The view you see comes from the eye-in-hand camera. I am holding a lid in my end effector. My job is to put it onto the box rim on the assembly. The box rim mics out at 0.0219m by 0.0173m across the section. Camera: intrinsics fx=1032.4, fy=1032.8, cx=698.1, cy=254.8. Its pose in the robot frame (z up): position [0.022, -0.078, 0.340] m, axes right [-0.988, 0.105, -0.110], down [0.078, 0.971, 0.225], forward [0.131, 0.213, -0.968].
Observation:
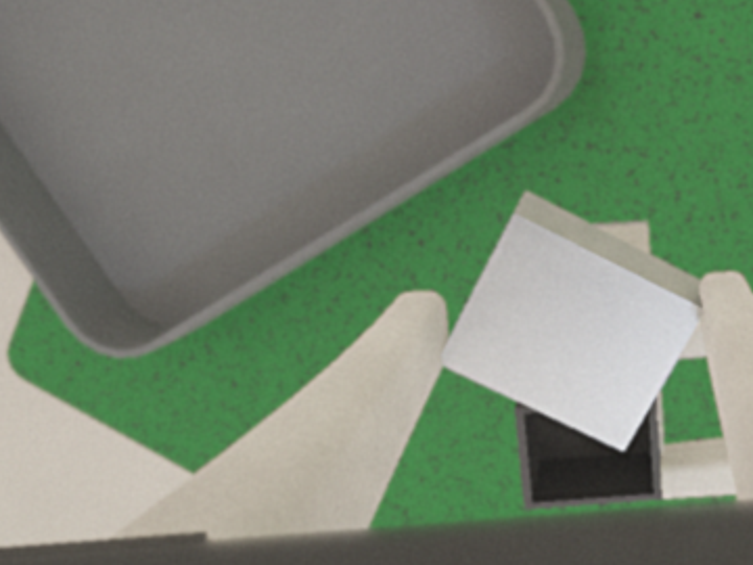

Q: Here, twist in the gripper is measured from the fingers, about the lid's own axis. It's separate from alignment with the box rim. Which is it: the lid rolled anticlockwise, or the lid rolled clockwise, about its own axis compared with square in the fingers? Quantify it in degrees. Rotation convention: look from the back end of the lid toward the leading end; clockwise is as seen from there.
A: Clockwise, 32°
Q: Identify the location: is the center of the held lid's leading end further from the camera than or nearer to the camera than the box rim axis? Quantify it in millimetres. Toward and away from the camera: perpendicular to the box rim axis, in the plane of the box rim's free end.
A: Nearer, 26.7 mm
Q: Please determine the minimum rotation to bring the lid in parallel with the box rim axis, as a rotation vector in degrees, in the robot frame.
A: [2, -1, 0]
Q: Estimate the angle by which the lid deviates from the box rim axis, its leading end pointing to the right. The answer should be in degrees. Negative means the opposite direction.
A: 1
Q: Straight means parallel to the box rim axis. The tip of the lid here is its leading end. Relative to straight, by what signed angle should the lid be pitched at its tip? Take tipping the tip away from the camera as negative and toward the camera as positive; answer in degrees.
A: -3°
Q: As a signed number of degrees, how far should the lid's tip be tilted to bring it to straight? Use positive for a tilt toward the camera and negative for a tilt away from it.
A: -3°
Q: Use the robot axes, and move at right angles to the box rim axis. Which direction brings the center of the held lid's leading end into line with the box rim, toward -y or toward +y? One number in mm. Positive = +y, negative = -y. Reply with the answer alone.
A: 26.9
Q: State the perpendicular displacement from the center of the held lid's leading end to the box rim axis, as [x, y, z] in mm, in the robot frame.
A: [2.1, 26.9, -0.6]
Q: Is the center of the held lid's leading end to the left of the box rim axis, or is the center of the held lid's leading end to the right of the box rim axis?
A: Left
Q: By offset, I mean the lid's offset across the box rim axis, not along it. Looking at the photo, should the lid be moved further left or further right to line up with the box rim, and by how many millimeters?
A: Further right, 4.3 mm
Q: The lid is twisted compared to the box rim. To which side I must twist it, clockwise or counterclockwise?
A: Counterclockwise
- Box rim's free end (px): (589, 454)
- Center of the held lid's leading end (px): (577, 303)
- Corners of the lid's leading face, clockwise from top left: (526, 190), (700, 279), (625, 409), (454, 327)
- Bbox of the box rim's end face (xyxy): [514, 397, 663, 510]
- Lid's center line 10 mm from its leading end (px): (572, 328)
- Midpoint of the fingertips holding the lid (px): (574, 315)
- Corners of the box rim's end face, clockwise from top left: (514, 407), (656, 397), (663, 499), (524, 510)
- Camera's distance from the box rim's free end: 16.5 cm
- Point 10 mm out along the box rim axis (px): (587, 483)
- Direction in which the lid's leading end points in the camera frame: [-0.05, -0.29, 0.96]
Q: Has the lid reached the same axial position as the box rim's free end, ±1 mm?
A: No
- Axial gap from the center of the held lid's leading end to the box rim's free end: 8.3 mm
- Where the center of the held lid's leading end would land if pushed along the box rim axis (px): (579, 287)
